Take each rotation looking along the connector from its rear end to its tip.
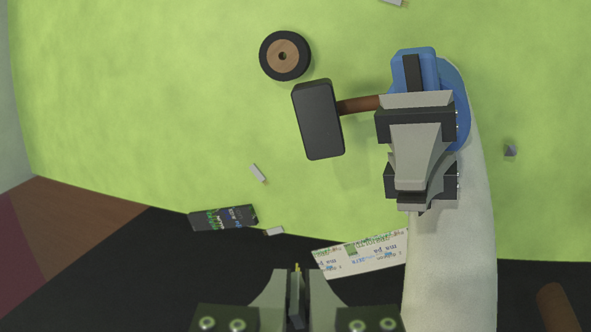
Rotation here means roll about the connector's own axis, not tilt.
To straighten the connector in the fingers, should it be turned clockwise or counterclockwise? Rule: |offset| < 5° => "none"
Clockwise
